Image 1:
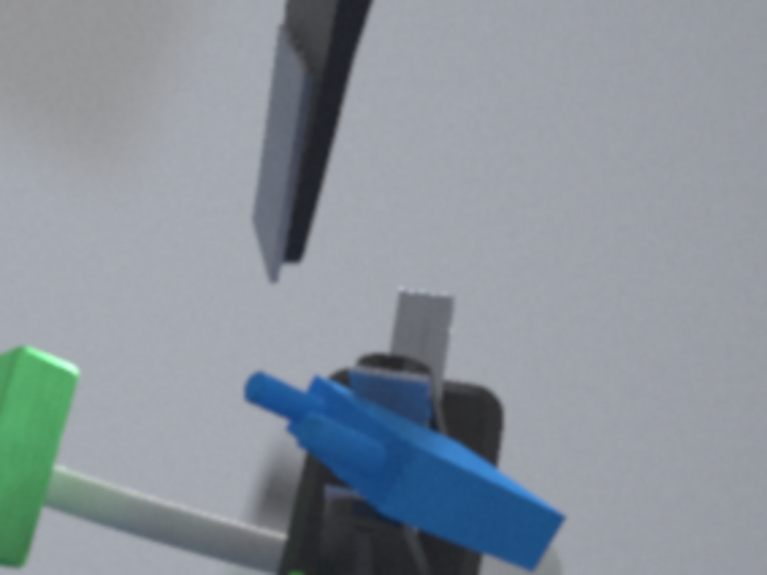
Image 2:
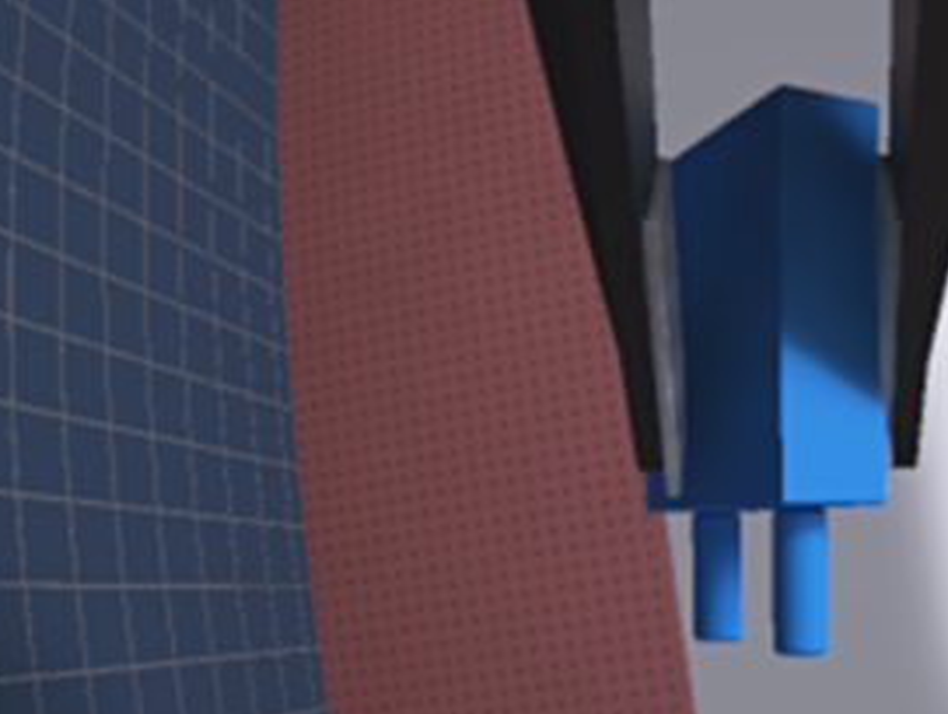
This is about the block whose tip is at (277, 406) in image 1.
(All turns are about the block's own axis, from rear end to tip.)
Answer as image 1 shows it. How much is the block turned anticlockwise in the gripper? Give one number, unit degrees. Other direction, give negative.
-29

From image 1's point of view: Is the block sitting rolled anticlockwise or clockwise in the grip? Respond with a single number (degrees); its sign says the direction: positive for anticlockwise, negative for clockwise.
-29

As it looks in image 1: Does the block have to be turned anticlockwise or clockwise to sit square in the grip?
anticlockwise

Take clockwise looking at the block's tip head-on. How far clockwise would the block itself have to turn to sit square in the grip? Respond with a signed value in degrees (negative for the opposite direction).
-29
